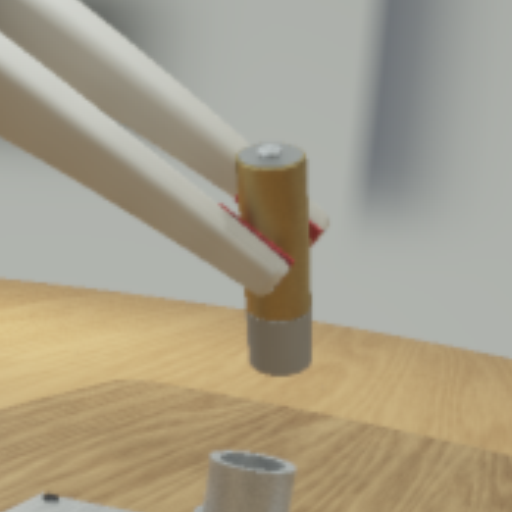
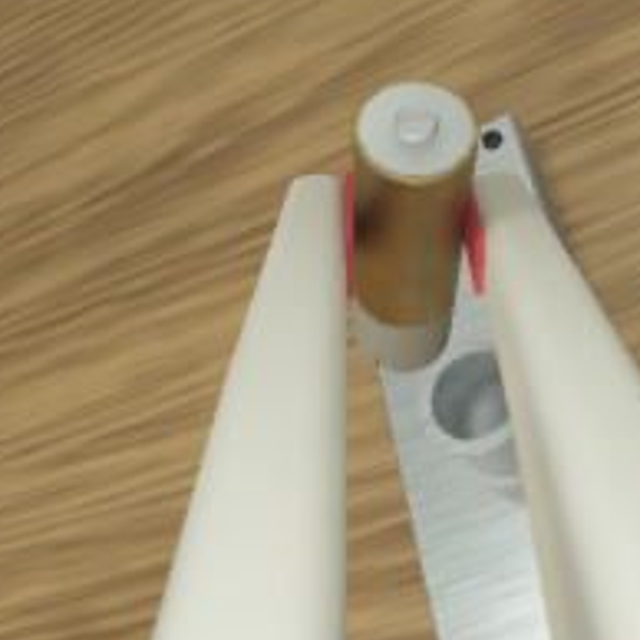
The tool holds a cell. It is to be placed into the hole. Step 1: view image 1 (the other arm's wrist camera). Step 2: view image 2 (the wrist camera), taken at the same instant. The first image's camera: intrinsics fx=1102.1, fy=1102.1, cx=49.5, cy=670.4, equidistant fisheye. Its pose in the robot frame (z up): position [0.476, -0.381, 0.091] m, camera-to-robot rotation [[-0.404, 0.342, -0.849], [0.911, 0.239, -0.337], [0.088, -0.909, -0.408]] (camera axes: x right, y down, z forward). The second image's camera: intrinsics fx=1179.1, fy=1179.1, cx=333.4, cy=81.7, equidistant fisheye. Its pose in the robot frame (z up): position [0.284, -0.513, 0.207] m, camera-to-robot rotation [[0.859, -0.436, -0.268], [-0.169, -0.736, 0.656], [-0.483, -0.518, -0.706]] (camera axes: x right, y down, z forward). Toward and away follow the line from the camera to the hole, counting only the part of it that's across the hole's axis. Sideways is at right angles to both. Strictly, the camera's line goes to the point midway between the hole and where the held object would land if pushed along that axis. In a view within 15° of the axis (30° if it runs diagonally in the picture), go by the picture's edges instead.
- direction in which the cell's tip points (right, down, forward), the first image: [0.16, 0.65, 0.74]
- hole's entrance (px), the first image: (253, 461)
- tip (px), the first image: (280, 360)
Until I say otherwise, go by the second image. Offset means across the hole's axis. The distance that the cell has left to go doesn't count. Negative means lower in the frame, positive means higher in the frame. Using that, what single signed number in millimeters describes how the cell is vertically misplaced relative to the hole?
+1 mm
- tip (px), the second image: (401, 329)
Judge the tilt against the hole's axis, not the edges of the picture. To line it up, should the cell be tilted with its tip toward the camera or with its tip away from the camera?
Tilt it 18° with its tip toward the camera.
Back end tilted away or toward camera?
toward
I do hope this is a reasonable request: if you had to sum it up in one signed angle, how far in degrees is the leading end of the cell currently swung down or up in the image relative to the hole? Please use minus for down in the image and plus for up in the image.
-22°
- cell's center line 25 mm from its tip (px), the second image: (408, 243)
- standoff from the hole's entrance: 24 mm
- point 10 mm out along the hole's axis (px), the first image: (259, 419)
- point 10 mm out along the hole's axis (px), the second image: (448, 375)
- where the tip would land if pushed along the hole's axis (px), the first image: (265, 463)
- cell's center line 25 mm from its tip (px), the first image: (276, 262)
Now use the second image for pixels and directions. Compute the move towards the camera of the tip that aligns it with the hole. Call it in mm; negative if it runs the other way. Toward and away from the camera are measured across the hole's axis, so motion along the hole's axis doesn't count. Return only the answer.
3
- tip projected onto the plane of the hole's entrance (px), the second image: (466, 381)
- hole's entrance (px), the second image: (473, 395)
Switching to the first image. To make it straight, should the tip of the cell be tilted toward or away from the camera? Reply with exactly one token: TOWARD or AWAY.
TOWARD
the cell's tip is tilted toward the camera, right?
no
